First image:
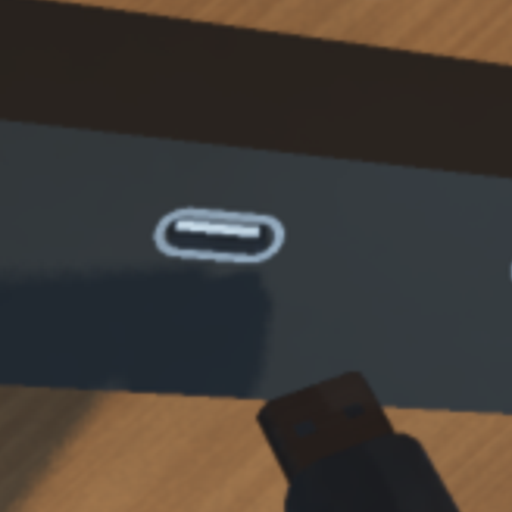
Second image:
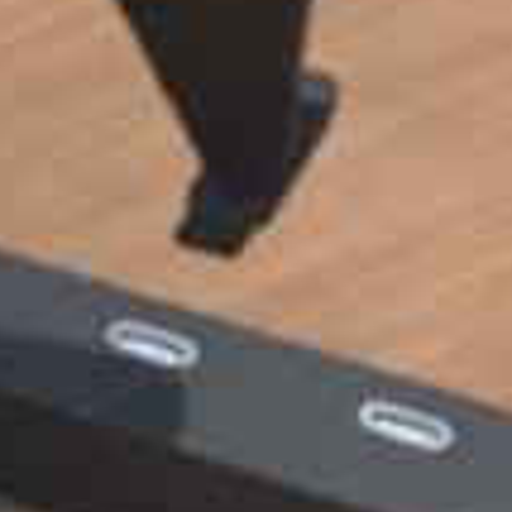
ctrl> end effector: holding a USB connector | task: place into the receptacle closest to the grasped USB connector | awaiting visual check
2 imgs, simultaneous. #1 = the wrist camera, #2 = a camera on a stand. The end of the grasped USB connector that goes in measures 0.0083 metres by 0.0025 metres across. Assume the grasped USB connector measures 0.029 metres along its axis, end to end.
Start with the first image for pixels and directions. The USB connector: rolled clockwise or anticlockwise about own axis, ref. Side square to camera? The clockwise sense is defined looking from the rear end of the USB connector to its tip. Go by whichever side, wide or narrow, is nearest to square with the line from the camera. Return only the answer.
Clockwise

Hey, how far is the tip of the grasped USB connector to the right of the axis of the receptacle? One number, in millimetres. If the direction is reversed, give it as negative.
3.0

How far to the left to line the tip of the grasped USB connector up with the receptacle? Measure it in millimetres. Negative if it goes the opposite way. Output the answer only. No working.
3.0

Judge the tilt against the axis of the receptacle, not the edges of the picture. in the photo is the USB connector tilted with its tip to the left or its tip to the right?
left

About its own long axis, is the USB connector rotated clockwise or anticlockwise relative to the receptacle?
Anticlockwise

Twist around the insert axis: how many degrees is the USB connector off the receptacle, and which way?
18°, counterclockwise

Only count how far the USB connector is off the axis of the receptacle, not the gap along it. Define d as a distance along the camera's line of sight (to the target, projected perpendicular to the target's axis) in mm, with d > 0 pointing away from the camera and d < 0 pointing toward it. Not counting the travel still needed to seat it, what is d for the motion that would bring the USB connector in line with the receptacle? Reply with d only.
-1.7

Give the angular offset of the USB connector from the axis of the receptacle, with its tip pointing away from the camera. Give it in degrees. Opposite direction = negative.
-9

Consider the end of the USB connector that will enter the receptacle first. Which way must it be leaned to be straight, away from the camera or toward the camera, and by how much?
Away from the camera, 9°
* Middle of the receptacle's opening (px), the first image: (220, 235)
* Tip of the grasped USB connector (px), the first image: (309, 395)
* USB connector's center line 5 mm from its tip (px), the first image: (338, 450)
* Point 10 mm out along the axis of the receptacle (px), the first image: (244, 323)
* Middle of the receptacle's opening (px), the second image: (151, 344)
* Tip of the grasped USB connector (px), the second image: (205, 246)
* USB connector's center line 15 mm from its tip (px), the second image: (253, 165)
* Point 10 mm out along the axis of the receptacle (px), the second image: (165, 283)
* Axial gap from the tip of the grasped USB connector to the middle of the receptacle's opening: 17.2 mm
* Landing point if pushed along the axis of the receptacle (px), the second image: (179, 352)
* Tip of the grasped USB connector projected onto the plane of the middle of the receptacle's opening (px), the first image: (262, 238)
